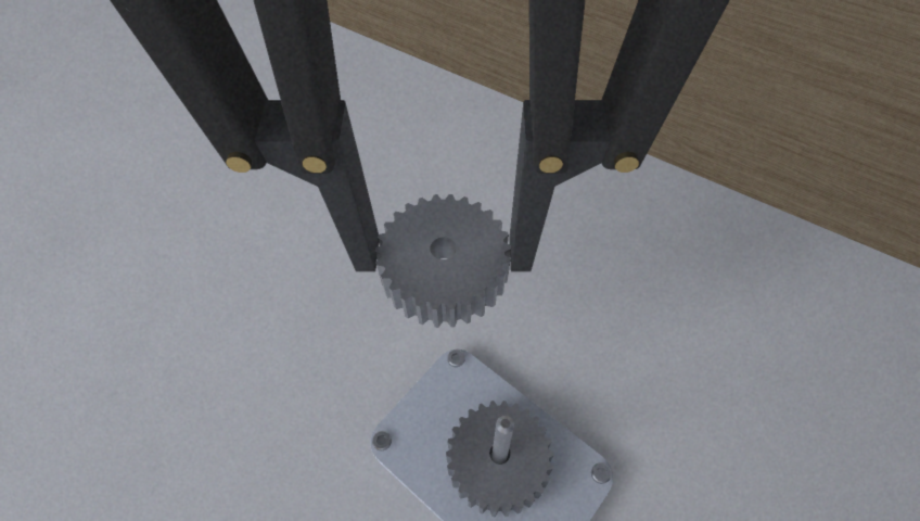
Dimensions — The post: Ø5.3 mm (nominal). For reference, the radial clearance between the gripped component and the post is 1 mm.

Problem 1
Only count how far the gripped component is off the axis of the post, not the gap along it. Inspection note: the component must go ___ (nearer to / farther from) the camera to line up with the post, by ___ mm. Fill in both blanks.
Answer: Nearer to, 37.7 mm
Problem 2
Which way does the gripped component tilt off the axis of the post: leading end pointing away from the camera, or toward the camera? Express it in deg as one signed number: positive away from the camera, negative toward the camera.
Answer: 1
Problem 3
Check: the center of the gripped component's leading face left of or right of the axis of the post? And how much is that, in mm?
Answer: Left, 18.0 mm
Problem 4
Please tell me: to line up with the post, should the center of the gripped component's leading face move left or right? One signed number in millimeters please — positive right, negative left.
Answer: 18.0
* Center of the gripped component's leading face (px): (444, 269)
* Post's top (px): (505, 423)
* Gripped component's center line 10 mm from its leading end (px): (443, 250)
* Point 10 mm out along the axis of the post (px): (507, 412)
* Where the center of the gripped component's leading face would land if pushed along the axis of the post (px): (447, 305)
